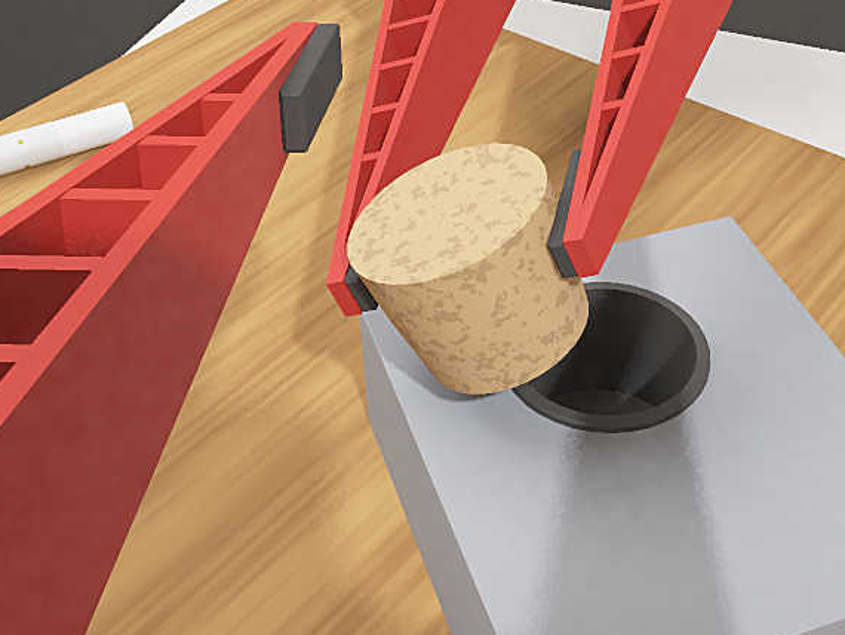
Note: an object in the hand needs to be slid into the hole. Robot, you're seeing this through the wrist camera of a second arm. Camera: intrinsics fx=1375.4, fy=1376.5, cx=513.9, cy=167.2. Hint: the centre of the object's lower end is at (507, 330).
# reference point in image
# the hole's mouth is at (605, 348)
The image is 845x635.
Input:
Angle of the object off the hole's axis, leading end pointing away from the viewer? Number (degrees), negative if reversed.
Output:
-1
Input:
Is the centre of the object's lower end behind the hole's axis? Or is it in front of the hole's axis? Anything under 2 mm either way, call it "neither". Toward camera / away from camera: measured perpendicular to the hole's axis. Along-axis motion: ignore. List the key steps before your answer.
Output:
Leading end at (507, 330), hole at (605, 348)
Gap along the axis ≈ 10.6 mm
Pushed straight in, it lands at (507, 383)
Its miss has a component of 37.7 px toward the viewer
Scale that way ≈ 4.64 px/mm
Offset = 37.7 / 4.64 = 8.1 mm
=> in front
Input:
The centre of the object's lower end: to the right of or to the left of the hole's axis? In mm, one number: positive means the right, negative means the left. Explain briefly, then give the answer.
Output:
Leading end at (507, 330), hole at (605, 348)
Gap along the axis ≈ 10.6 mm
Pushed straight in, it lands at (507, 383)
Its miss has a component of 96.3 px to the left
Scale that way ≈ 6.61 px/mm
Offset = 96.3 / 6.61 = 14.6 mm
=> -14.6
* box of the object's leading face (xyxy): [428, 272, 588, 393]
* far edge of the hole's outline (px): (604, 288)
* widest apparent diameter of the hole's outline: 183 px
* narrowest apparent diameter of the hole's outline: 126 px
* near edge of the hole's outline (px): (605, 415)
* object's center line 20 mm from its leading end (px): (453, 226)
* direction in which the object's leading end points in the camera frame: [0.37, 0.78, 0.51]
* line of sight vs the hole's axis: 47 degrees
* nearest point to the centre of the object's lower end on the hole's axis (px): (608, 296)
